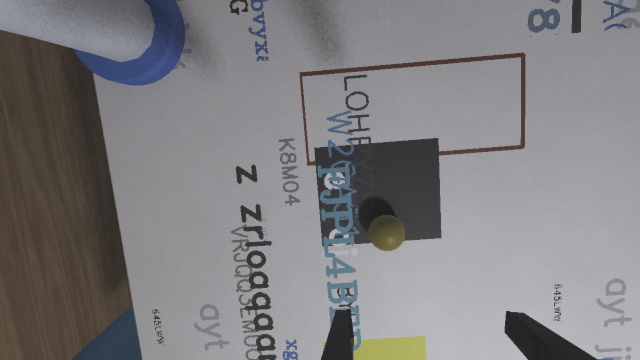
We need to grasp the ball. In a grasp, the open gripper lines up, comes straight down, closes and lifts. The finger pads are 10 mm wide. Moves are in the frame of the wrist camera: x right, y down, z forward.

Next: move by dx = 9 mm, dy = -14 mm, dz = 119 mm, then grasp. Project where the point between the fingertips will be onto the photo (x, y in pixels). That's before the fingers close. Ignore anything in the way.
(391, 240)

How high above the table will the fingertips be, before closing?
40 mm

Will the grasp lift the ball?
No.

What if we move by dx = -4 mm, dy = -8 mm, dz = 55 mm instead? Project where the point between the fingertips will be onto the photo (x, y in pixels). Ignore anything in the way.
(391, 269)

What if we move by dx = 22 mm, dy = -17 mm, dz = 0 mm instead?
(477, 282)
